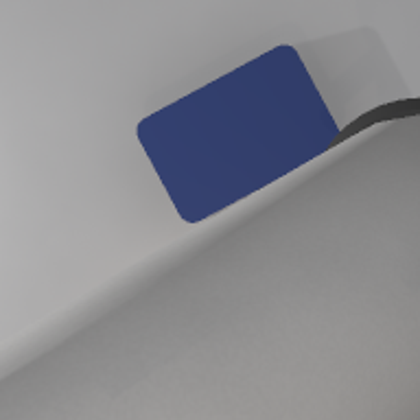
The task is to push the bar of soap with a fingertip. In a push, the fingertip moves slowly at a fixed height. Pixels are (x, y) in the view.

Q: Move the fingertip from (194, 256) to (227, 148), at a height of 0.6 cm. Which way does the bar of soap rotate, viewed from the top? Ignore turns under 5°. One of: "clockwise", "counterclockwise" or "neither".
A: clockwise
